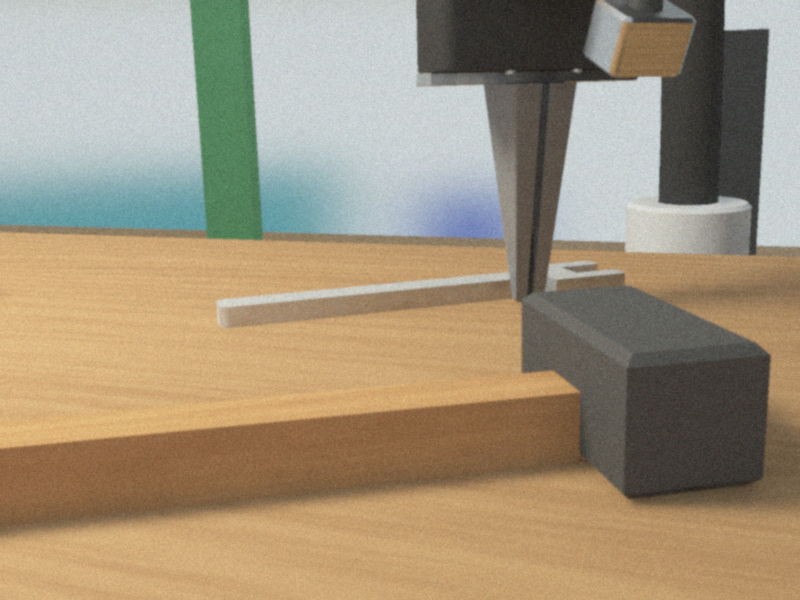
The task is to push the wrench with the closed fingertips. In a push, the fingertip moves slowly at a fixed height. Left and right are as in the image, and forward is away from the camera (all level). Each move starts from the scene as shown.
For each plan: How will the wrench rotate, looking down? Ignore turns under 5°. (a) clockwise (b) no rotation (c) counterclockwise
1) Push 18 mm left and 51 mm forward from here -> c
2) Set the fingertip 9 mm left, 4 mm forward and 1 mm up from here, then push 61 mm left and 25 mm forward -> b
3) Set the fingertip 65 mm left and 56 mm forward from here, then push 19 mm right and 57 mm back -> c
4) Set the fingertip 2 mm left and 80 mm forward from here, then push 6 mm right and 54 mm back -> a
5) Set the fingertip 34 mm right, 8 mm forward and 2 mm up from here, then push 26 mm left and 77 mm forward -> c
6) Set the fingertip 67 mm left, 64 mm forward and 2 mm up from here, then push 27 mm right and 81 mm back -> c
